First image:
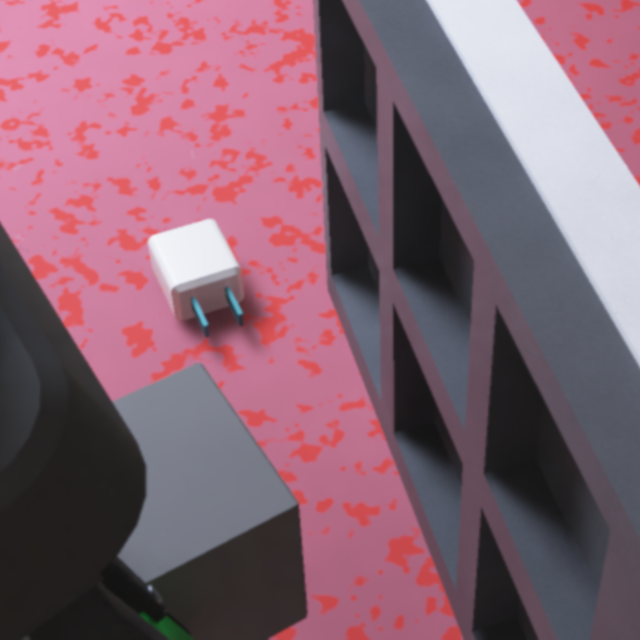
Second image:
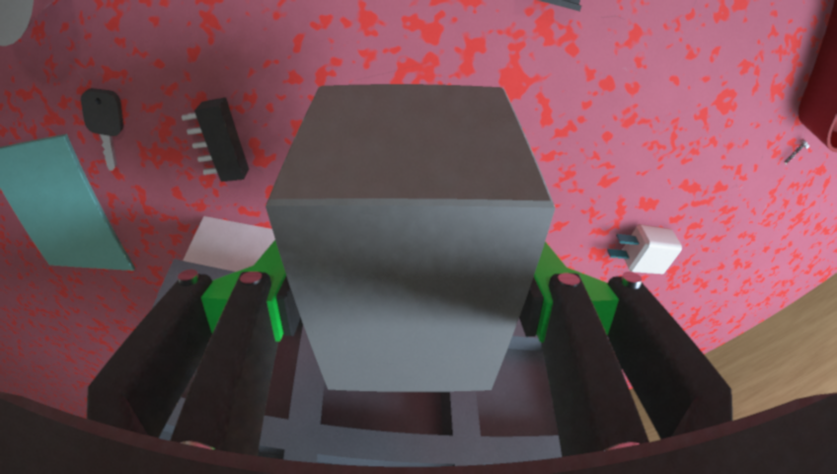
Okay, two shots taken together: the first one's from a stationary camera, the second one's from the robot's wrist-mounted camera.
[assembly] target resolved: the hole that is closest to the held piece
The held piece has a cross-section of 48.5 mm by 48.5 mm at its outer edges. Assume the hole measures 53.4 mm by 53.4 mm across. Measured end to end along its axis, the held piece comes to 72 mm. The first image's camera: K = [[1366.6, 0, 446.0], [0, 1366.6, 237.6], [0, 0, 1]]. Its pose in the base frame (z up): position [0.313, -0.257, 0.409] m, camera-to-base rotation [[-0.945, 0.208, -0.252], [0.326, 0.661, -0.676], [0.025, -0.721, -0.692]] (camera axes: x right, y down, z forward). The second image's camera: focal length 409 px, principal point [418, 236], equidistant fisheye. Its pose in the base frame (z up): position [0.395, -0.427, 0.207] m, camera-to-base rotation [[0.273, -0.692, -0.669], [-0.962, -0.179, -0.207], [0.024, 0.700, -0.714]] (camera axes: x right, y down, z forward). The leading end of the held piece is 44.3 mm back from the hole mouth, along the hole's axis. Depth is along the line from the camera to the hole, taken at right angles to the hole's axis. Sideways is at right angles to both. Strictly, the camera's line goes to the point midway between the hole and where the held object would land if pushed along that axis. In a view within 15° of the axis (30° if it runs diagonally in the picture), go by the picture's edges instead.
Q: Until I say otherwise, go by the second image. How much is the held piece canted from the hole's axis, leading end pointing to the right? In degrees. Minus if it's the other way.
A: 13.7
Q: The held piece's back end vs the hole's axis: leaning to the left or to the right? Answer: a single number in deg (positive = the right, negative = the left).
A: -13.7
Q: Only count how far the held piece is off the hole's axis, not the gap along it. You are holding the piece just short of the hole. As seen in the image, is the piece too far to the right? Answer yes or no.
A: No
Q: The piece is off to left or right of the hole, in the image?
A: Left
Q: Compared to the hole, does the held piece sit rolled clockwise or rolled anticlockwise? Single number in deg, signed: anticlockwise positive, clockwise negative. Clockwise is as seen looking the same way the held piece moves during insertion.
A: -0.8
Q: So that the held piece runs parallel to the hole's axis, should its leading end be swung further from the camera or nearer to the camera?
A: Nearer
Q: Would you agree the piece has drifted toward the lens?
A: Yes
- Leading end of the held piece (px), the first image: [256, 489]
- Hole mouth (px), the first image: [424, 446]
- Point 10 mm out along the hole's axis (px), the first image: [387, 456]
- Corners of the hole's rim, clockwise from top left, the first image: [393, 302], [462, 464], [455, 590], [393, 432]
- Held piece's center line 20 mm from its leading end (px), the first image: [181, 527]
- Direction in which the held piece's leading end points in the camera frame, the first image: [0.83, -0.37, 0.41]
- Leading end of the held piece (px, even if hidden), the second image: [409, 325]
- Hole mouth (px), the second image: [389, 372]
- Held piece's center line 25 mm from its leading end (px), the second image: [410, 276]
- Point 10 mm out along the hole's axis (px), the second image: [394, 362]
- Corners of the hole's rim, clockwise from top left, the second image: [332, 311], [445, 328], [453, 435], [320, 424]
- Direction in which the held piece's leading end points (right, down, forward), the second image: [-0.02, 0.72, 0.70]
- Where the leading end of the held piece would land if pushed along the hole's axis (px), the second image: [382, 381]
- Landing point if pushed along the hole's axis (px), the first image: [428, 444]
